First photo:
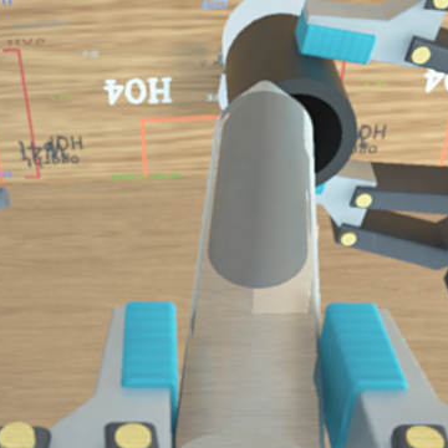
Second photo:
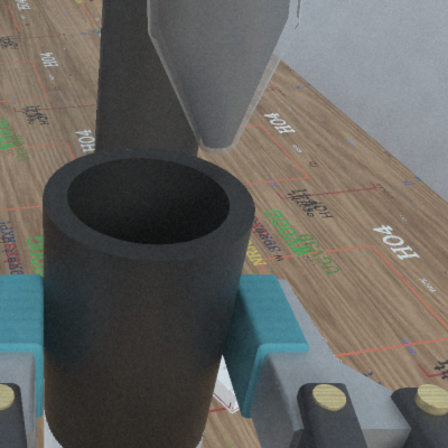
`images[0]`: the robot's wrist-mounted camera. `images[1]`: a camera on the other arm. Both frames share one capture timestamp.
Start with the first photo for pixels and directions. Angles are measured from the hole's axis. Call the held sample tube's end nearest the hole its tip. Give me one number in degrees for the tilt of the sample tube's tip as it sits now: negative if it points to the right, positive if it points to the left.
-6.4°
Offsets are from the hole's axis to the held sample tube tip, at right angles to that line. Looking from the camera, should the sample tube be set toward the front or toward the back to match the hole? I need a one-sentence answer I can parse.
It should be set toward the back.
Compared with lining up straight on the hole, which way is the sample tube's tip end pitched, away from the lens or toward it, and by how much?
Toward the lens, 4.1°
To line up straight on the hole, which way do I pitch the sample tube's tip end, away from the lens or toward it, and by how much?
Away from the lens, 4.1°
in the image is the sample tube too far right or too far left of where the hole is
too far left
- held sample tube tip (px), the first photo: (264, 91)
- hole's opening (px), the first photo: (293, 139)
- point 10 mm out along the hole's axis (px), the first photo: (297, 156)
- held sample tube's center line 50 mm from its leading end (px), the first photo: (259, 208)
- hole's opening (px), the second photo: (147, 197)
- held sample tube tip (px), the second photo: (217, 146)
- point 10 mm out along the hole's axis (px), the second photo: (153, 142)
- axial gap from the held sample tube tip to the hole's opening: 3.1 mm
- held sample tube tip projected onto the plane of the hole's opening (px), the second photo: (214, 162)
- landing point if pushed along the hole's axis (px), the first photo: (263, 86)
